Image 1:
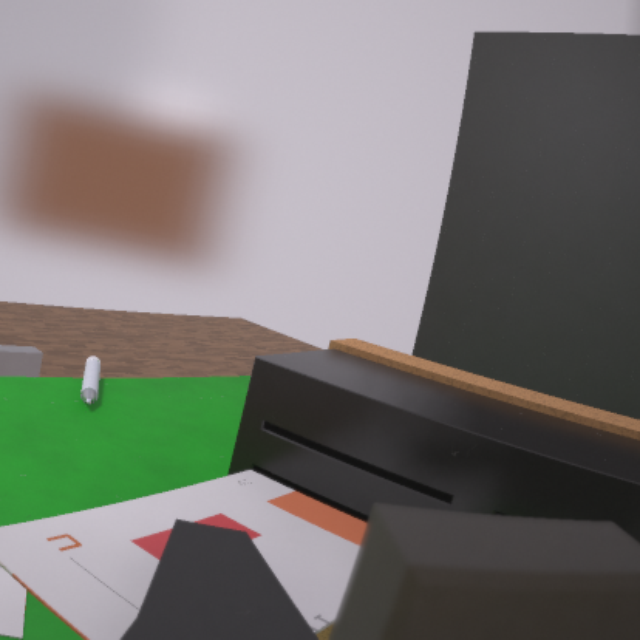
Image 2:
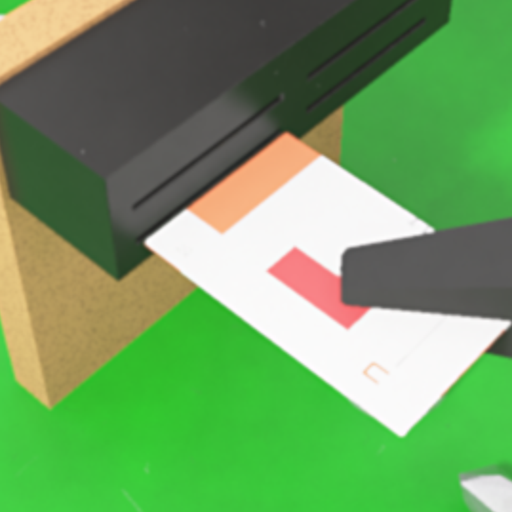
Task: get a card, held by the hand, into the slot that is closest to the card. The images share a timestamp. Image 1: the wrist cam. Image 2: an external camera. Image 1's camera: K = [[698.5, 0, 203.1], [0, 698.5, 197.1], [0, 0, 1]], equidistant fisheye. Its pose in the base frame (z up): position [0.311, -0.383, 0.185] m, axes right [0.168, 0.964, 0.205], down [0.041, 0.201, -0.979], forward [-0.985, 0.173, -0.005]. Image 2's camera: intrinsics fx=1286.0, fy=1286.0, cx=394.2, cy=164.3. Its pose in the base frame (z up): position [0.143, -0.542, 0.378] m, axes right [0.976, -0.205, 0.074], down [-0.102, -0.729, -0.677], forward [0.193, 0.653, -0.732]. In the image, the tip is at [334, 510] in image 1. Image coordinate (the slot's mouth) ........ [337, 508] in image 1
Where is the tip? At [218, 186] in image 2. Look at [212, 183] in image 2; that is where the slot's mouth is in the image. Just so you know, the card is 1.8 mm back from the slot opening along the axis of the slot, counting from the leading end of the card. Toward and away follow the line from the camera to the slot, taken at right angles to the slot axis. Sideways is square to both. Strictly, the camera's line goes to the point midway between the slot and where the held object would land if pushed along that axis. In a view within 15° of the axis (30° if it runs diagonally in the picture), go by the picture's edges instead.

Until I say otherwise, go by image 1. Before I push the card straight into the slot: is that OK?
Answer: Yes. It's lined up and straight, so slide it straight in.

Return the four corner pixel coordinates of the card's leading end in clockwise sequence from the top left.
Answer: [255, 471], [425, 547], [424, 550], [254, 474]

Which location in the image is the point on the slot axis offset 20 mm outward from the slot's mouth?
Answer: [294, 527]

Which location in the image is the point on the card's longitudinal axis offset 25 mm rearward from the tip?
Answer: [278, 535]

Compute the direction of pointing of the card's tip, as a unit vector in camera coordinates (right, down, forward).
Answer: [0.64, 0.14, 0.75]

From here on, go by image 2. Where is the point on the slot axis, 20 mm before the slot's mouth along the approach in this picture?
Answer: [267, 221]

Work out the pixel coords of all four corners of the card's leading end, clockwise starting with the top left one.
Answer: [148, 238], [282, 135], [282, 137], [148, 241]

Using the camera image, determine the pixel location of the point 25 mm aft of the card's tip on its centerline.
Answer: [286, 233]

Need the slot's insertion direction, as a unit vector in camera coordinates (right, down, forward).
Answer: [-0.77, -0.50, 0.39]

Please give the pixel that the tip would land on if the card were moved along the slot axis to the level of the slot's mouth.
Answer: [213, 182]

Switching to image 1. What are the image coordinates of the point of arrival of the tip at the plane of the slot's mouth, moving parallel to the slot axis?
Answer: [338, 508]

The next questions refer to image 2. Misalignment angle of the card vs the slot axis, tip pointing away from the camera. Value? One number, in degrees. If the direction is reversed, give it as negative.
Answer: 0
